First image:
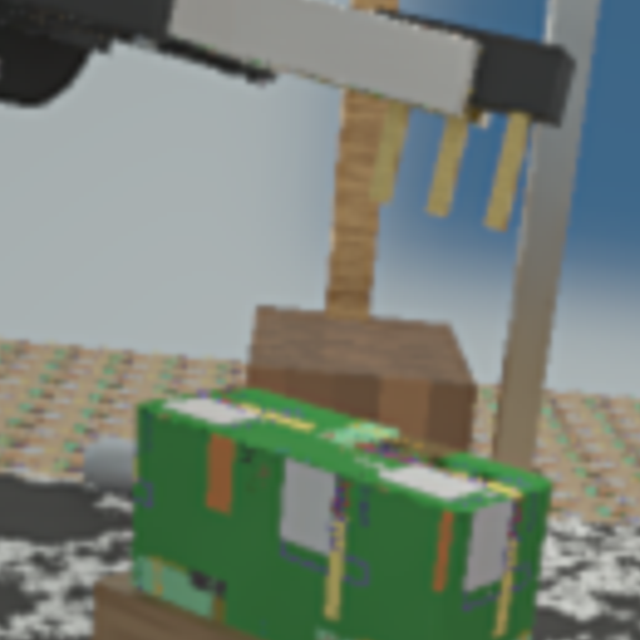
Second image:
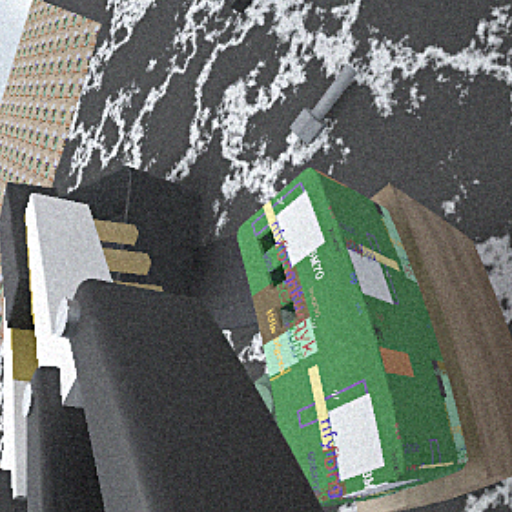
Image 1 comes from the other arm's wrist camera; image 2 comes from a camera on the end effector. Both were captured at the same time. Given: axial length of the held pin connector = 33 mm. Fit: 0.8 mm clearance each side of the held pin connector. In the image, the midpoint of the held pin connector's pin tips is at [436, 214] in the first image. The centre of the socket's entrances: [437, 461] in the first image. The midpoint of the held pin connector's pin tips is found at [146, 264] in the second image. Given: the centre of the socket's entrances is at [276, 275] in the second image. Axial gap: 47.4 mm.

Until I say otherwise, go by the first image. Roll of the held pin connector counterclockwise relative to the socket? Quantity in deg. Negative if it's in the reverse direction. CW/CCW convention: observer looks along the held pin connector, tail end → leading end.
+20
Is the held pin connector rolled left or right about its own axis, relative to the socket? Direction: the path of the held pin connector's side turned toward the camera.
right
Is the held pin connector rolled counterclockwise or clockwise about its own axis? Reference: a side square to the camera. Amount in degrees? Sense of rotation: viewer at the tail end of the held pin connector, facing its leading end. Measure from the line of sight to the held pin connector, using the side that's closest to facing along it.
clockwise, 16°
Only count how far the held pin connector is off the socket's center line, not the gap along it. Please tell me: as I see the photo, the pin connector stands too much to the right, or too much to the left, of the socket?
Too much to the left
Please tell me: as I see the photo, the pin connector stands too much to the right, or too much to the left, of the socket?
Too much to the left
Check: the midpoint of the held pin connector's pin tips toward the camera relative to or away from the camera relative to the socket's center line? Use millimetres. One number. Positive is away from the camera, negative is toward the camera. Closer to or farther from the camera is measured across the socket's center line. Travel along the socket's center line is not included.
+5.2
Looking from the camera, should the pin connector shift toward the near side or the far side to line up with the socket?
Near side
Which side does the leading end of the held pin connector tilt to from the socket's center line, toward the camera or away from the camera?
toward
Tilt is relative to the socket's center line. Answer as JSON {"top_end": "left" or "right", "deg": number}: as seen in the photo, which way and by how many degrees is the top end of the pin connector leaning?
{"top_end": "right", "deg": 7}
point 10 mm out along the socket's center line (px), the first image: [442, 413]
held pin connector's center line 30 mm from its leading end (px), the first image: [473, 53]
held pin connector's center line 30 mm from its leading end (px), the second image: [21, 249]
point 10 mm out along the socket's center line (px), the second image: [253, 268]
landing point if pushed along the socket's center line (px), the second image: [280, 299]
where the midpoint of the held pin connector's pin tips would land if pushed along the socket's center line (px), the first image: [411, 451]
